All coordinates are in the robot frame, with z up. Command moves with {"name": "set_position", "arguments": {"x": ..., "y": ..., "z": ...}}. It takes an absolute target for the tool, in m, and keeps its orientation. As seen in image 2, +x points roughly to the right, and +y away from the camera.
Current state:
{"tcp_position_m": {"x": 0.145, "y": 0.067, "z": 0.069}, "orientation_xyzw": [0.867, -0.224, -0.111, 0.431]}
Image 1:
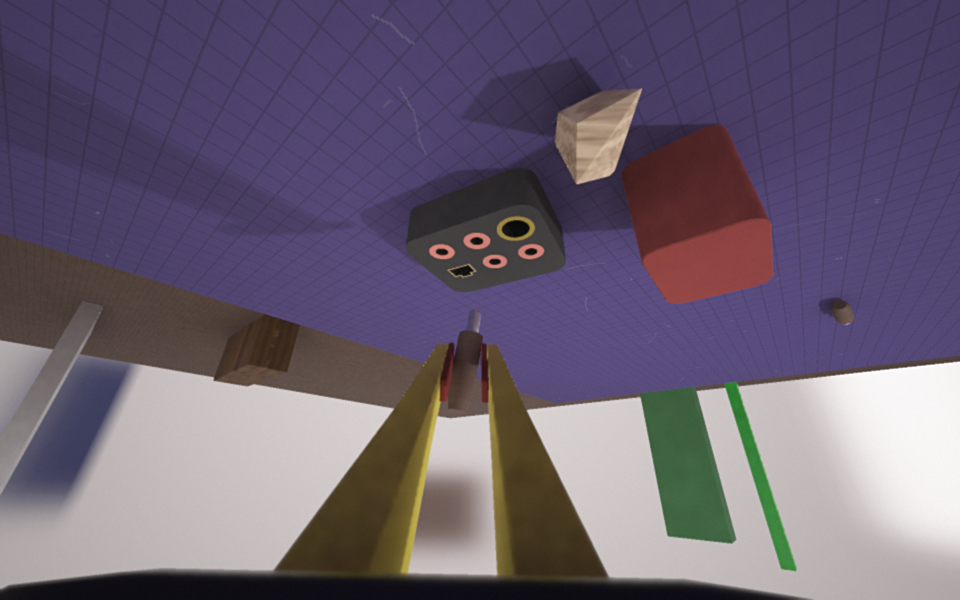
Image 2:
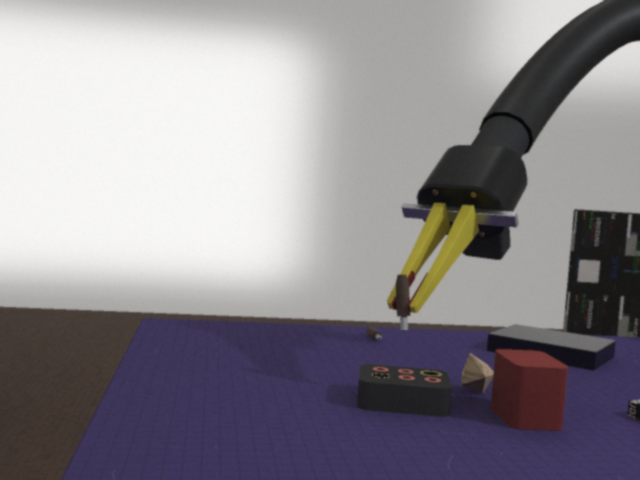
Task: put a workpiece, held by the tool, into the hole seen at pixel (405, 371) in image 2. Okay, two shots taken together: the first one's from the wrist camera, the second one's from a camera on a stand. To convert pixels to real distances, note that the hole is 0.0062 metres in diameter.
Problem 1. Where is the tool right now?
{"x": 0.145, "y": 0.067, "z": 0.069}

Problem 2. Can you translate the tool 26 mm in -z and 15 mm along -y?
{"name": "set_position", "arguments": {"x": 0.145, "y": 0.052, "z": 0.043}}
